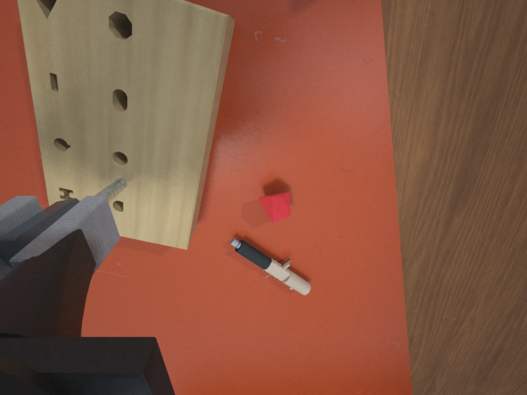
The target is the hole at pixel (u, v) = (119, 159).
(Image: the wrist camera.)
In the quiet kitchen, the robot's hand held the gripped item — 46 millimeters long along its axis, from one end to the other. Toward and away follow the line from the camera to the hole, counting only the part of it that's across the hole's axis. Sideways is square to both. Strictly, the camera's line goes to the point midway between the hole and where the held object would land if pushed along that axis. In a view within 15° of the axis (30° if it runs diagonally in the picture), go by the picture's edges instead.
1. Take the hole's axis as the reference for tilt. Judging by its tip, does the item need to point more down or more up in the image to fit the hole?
up
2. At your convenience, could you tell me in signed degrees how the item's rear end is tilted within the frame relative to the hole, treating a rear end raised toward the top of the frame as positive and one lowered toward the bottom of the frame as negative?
+4°
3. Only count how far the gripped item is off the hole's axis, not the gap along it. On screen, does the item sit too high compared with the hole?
No
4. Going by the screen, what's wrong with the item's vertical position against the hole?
It's low
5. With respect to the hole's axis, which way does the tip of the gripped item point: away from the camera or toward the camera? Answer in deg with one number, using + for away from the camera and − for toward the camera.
-6
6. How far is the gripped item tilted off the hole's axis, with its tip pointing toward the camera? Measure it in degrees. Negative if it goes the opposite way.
6
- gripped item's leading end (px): (122, 183)
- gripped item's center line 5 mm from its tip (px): (114, 188)
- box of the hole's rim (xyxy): [112, 152, 126, 165]
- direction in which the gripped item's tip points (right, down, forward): [0.13, -0.50, 0.86]
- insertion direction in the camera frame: [0.00, -0.50, 0.86]
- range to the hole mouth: 12.5 cm
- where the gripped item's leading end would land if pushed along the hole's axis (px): (126, 178)
